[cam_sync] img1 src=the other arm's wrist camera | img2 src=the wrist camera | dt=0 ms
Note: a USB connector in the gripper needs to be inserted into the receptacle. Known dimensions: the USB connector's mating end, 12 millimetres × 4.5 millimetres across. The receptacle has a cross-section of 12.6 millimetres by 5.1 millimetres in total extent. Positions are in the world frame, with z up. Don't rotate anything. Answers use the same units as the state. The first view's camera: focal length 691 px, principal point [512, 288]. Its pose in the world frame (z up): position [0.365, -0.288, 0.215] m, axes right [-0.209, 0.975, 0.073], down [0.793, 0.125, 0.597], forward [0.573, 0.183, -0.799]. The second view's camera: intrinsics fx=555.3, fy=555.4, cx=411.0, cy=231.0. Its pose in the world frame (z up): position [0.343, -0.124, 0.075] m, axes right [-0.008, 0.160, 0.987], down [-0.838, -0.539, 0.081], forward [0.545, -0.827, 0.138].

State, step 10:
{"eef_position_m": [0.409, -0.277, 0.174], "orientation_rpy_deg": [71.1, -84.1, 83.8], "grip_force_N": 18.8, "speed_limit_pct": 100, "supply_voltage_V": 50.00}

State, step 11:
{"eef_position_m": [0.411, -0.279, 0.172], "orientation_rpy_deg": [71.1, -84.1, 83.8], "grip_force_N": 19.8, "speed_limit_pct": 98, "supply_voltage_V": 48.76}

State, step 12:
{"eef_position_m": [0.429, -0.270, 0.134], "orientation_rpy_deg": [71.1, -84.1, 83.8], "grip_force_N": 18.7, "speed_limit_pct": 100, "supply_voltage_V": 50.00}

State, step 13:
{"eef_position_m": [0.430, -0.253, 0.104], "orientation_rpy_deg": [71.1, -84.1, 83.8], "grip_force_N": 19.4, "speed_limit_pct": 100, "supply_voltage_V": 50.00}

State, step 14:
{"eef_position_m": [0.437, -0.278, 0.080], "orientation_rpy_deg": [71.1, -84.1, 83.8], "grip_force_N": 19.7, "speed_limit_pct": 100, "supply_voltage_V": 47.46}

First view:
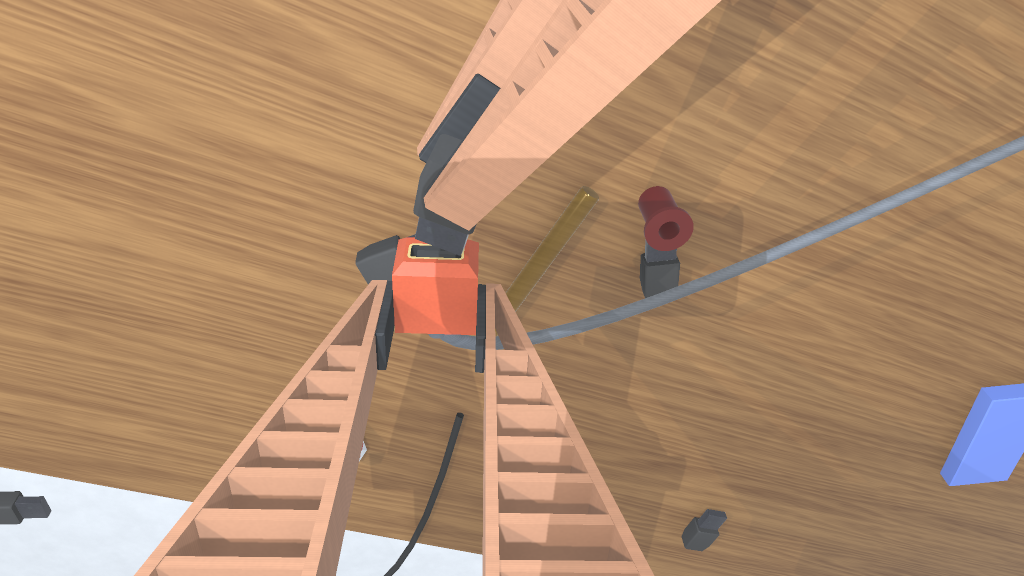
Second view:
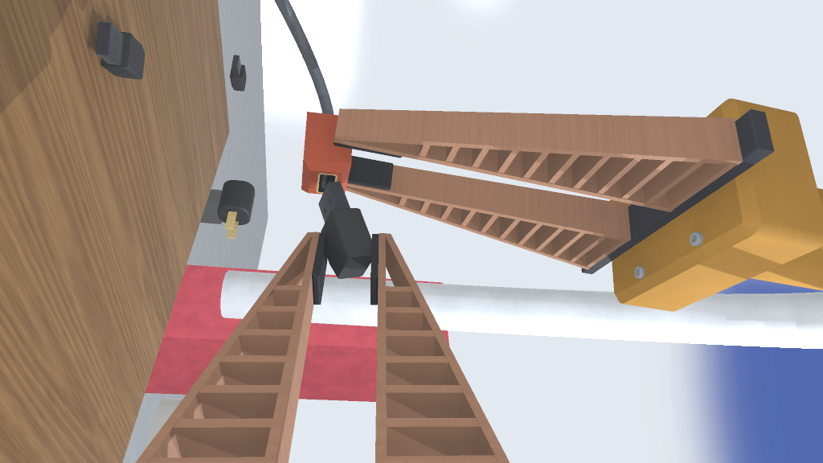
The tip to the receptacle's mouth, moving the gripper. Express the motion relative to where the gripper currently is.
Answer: [0.004, 0.000, -0.001]
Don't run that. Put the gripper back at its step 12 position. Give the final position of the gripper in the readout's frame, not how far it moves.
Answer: [0.429, -0.270, 0.134]
